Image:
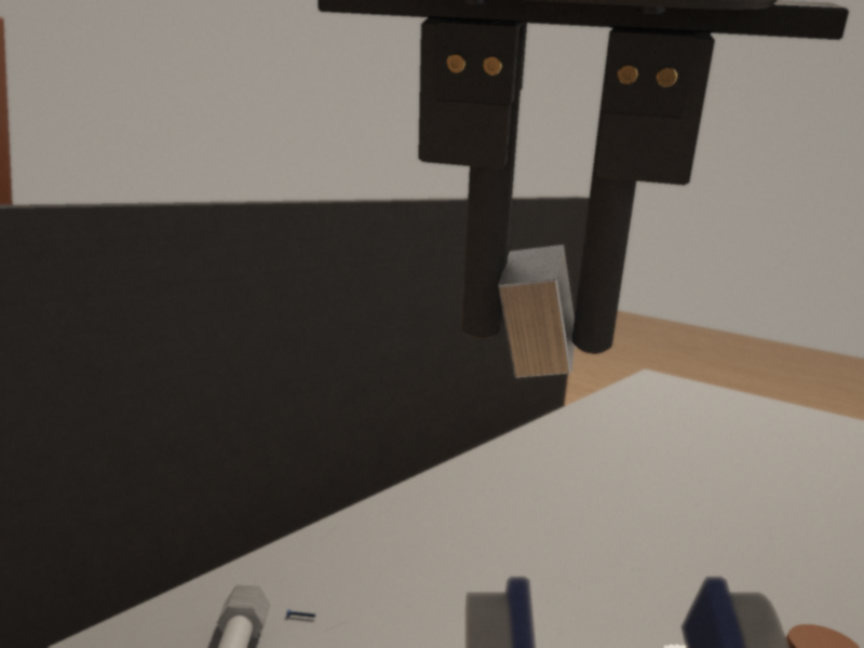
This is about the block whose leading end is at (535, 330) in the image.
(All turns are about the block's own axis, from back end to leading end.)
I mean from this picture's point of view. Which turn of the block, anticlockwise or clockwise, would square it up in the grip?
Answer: Clockwise
